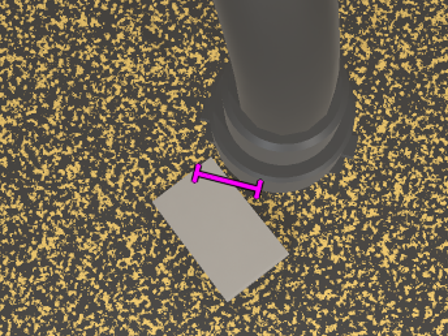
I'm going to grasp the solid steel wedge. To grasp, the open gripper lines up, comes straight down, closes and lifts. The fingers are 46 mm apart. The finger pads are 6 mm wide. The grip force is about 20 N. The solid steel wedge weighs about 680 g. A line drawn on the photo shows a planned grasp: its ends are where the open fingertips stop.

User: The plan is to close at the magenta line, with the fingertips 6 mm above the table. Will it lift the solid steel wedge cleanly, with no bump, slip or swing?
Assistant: No
